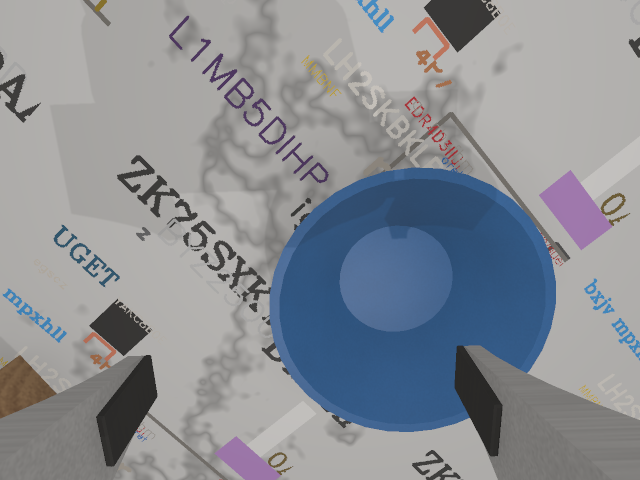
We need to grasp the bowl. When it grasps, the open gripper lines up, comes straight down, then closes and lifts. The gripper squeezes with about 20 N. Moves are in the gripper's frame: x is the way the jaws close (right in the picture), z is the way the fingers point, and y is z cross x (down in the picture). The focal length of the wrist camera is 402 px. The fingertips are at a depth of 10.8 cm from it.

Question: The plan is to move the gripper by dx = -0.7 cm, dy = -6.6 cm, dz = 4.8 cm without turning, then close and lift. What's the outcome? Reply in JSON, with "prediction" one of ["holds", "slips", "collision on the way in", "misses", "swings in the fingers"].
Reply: {"prediction": "misses"}

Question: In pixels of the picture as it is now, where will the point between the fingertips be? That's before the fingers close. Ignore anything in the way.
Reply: [280, 121]

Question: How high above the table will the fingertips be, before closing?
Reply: 1.8 cm
